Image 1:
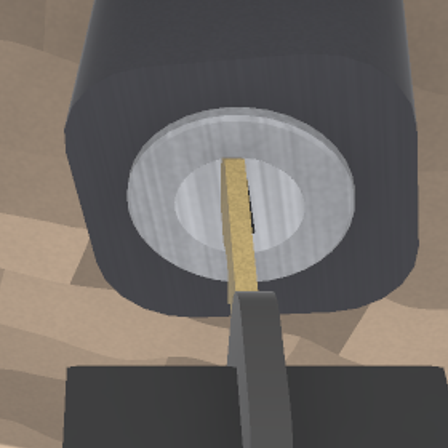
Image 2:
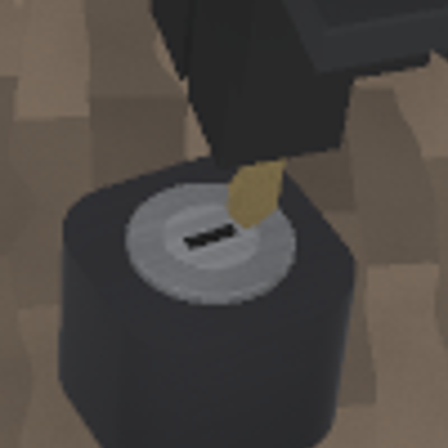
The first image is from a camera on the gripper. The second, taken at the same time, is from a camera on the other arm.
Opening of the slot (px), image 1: (239, 206)
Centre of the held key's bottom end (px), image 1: (230, 165)
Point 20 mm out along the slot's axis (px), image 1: (230, 362)
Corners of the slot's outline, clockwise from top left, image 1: (222, 179), (247, 178), (255, 233), (231, 234)
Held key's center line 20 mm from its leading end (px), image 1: (244, 324)
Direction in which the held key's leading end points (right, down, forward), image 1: [0.00, -0.70, 0.71]
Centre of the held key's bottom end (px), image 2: (247, 222)
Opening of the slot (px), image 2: (211, 236)
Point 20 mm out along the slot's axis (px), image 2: (221, 120)
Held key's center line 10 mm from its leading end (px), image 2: (255, 171)
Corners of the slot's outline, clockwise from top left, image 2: (182, 239), (231, 223), (239, 234), (190, 250)
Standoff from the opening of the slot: 0.3 mm
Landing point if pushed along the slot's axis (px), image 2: (247, 223)
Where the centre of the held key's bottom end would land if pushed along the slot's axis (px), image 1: (230, 163)
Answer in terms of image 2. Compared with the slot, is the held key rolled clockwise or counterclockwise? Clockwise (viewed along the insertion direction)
Clockwise
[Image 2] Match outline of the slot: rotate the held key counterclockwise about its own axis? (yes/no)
Yes
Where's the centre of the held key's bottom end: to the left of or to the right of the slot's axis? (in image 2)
Right
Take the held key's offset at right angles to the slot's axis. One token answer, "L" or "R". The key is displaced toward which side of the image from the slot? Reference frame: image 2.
R
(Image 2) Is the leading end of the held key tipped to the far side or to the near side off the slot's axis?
Far side
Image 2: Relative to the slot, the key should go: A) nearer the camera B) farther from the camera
A
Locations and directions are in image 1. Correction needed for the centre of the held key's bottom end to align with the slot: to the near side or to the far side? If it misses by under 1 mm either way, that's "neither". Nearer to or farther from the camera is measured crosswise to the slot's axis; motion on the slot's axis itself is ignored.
Far side
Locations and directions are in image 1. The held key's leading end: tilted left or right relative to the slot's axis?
Left
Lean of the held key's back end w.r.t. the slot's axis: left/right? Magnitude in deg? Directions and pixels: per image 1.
6 degrees right
